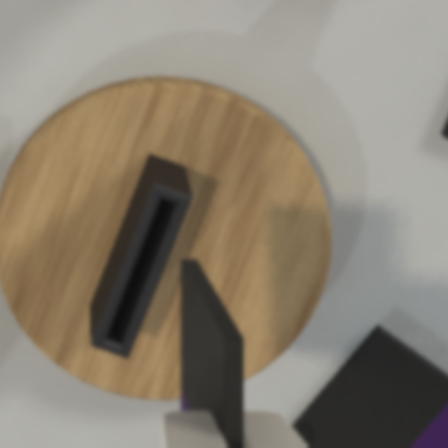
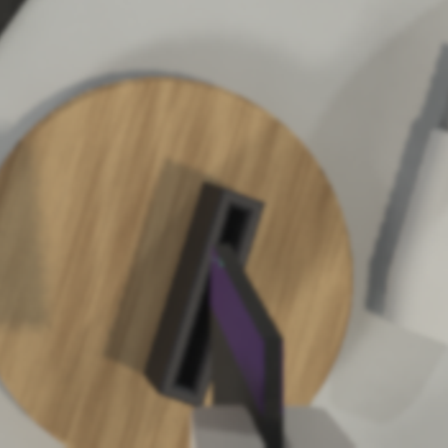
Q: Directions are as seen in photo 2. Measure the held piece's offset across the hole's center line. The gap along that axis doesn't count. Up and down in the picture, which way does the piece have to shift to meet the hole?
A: Up

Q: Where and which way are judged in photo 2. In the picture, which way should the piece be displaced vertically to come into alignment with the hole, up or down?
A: Up

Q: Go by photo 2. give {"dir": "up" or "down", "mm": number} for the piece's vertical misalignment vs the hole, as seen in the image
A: {"dir": "down", "mm": 1.9}

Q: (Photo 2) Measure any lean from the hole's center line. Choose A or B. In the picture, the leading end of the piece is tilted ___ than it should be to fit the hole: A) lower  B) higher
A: B

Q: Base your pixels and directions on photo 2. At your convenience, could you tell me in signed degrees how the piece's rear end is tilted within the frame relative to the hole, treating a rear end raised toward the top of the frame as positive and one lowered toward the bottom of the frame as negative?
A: -9°

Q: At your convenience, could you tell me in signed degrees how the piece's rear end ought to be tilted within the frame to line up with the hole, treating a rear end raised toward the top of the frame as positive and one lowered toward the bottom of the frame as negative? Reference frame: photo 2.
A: +9°

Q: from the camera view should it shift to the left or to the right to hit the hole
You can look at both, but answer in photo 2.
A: to the right

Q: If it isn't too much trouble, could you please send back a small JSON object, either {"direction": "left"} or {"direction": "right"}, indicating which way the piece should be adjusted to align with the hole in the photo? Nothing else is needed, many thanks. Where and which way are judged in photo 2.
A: {"direction": "right"}

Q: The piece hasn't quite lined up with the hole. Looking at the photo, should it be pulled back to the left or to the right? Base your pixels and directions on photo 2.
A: It should be pulled back to the right.

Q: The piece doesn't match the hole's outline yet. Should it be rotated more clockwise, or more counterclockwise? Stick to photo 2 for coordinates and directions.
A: It should be rotated more clockwise.

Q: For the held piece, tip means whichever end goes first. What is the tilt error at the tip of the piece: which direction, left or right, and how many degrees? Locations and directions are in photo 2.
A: Right, 3°

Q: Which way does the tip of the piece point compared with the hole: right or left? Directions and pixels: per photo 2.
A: Right

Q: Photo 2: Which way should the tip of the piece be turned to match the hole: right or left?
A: Left
